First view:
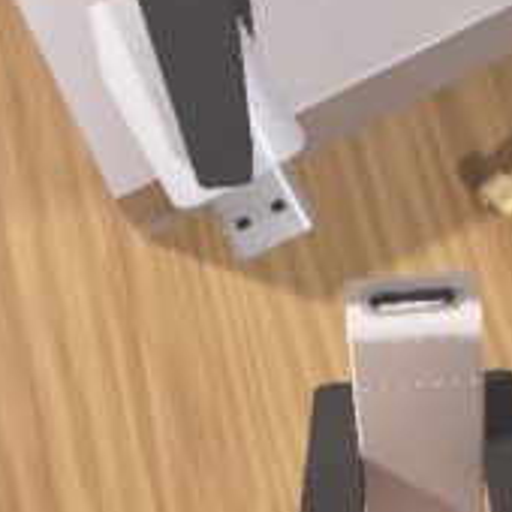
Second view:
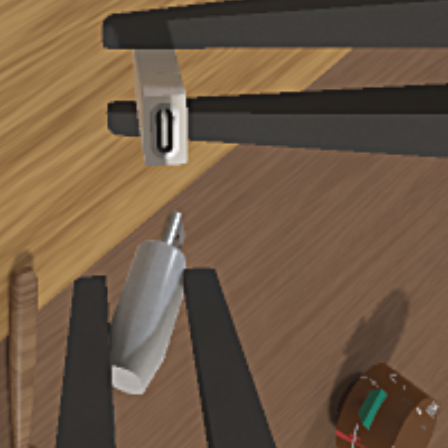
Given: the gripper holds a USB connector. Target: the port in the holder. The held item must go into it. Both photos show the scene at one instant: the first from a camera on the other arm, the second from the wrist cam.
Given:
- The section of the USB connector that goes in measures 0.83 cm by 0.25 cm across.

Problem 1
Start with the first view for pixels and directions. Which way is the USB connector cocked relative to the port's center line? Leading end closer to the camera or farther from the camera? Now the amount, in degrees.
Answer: Closer, 25°

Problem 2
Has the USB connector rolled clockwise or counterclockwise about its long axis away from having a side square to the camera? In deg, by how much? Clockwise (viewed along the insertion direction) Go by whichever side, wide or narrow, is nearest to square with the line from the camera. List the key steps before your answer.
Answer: Across its leading end, its midline runs from (241, 261) to (318, 222)
Square to the camera, that would run from (240, 264) to (318, 220)
So it's rolled about 14° clockwise
=> Clockwise, 14°

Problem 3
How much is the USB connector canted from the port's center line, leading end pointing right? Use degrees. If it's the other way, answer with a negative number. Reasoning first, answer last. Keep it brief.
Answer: Leading end at (279, 242)
10 mm back along its center line: (227, 148)
If it were straight, that would be at (267, 153)
The difference has a component of 43.2 px left
At about 11.25 px/mm, that's 43.2 / 11.25 = 3.8 mm
Its back end leans asin(3.8 / 10) = 22° that way, so its leading end points right
=> 22
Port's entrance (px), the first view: (412, 298)
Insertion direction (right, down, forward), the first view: [0.05, 0.82, 0.57]
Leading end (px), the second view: (176, 223)
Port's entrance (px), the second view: (164, 131)
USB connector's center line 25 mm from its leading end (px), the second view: (128, 369)
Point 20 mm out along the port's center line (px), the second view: (177, 200)
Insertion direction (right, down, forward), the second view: [-0.04, -0.45, 0.89]
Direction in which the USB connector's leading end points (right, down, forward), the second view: [0.32, -0.76, 0.57]
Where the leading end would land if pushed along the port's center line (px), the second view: (171, 192)
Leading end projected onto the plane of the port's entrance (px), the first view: (289, 314)
